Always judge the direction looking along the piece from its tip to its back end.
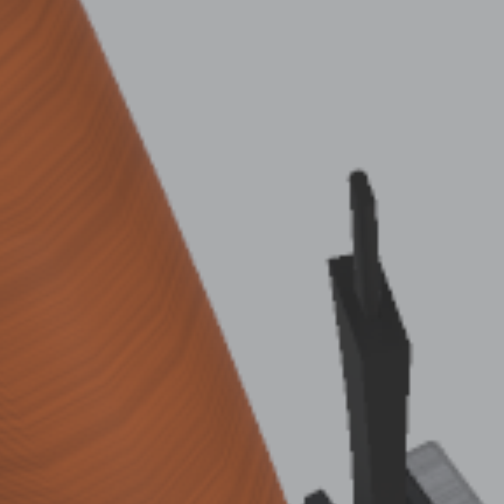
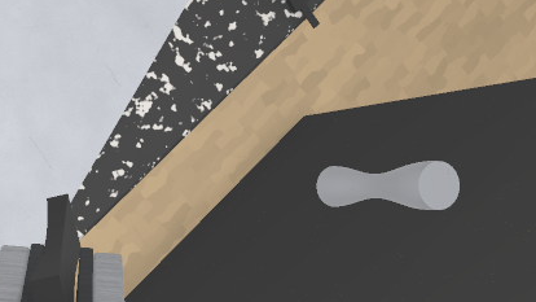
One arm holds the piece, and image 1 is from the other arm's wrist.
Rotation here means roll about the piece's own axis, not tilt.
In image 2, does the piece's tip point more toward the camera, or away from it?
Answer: Away
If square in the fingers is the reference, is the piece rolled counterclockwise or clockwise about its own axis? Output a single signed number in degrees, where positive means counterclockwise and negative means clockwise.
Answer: -18
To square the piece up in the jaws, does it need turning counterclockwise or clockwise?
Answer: Counterclockwise
